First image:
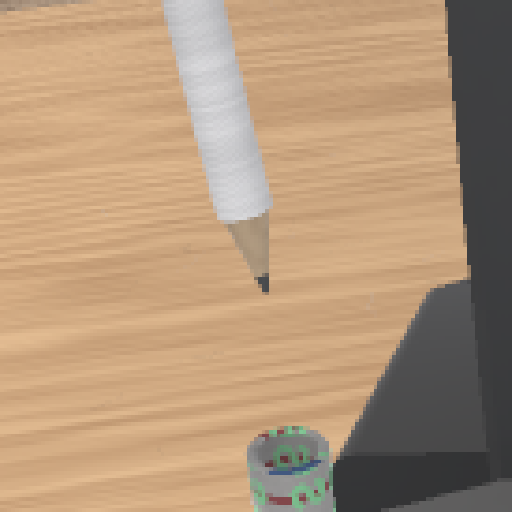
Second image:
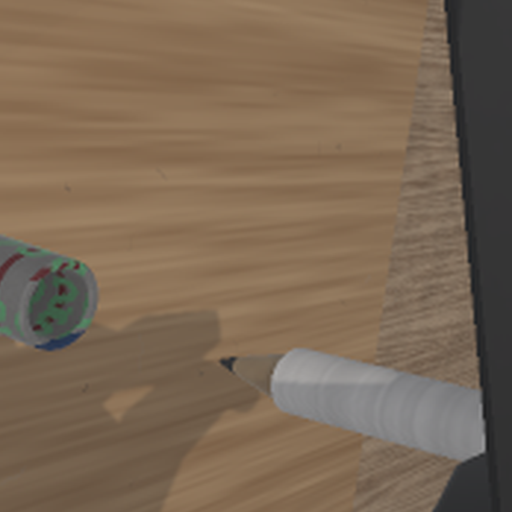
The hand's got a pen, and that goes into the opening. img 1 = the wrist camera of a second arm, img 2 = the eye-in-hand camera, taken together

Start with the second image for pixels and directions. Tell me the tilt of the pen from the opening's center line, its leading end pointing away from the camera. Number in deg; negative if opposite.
10

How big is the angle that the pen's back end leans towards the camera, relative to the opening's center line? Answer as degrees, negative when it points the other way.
10

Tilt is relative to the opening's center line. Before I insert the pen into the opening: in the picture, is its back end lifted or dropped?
Lifted

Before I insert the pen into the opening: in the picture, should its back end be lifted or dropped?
Dropped
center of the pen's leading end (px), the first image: (266, 292)
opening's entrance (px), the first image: (287, 448)
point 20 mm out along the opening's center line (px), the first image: (274, 346)
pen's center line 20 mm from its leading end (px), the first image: (236, 177)
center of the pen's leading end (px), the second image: (222, 361)
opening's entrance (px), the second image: (61, 305)
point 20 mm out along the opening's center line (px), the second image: (166, 341)
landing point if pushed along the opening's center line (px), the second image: (61, 305)
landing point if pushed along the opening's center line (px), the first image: (286, 448)
